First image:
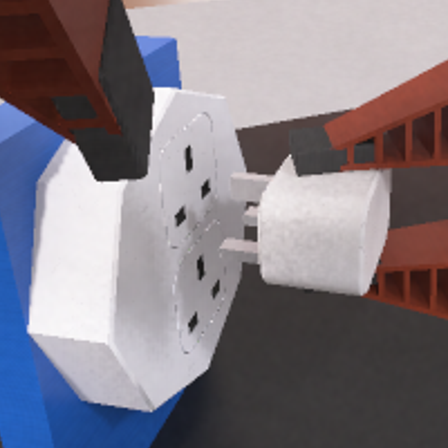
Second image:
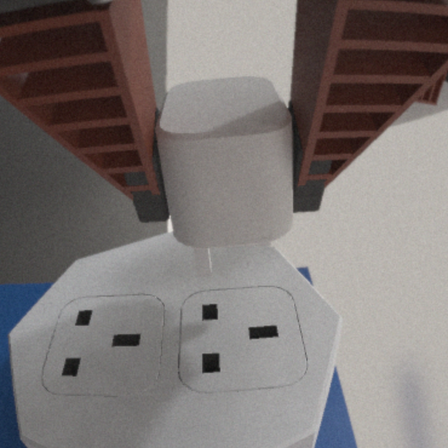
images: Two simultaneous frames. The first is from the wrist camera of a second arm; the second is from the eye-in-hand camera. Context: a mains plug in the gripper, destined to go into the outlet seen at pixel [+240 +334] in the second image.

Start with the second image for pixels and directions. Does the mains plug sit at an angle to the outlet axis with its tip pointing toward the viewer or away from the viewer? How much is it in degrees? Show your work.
If it were straight, the mains plug would be seen about 53° from end-on
It's seen about 53° from end-on
Its tail end leans 53 - 53 = 0°
Answer: 0 degrees
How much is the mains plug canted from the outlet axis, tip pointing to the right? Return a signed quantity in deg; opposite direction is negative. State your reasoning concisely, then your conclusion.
Tip at (234, 246)
30 mm back along its center line: (226, 161)
If it were straight, that would be at (228, 160)
The difference has a component of 2.2 px to the left
At about 3.54 px/mm, that's 2.2 / 3.54 = 0.6 mm
Its tail end leans asin(0.6 / 30) = 1° that way, so its tip points to the right
Answer: 1
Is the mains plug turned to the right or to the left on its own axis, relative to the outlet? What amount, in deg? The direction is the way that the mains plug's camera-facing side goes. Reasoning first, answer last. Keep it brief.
Across its tip, its midline runs from (198, 249) to (270, 242)
Matched to the outlet, that would run from (198, 249) to (270, 242)
So it's rolled about 0°
Answer: 0 degrees
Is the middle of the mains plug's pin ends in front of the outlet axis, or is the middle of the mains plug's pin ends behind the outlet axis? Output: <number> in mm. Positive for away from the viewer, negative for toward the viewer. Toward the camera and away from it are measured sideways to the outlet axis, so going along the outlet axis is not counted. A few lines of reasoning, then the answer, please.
The second image: tip at (234, 246), outlet at (240, 334)
The first image: tip at (233, 206), outlet at (190, 178)
Let g be the gap along the axis, d the offset away from the second image's camera, and s the offset to the right in the second image
s ≈ 0.1 mm
In the second image it looks 27.9 mm out along the axis: 0.66 g + 0.75 d = 27.9
In the first image it looks 14.3 mm out along the axis: 0.91 g - 0.36 d - 0.18 s = 14.3
Solving: g = 22.6 mm, d = 17.3 mm
Answer: 17.3
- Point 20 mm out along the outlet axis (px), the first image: (244, 183)
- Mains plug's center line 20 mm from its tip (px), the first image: (291, 212)
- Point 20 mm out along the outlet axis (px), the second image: (236, 288)
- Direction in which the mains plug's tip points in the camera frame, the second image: [0.06, 0.84, 0.54]
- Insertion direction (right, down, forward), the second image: [0.04, 0.84, 0.54]
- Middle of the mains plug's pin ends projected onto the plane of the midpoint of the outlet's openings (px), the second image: (237, 297)
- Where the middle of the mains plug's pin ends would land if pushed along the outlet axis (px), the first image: (169, 199)
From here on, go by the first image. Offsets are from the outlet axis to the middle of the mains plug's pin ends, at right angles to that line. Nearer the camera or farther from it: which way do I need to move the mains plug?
Farther from it.
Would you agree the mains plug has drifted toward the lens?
Yes
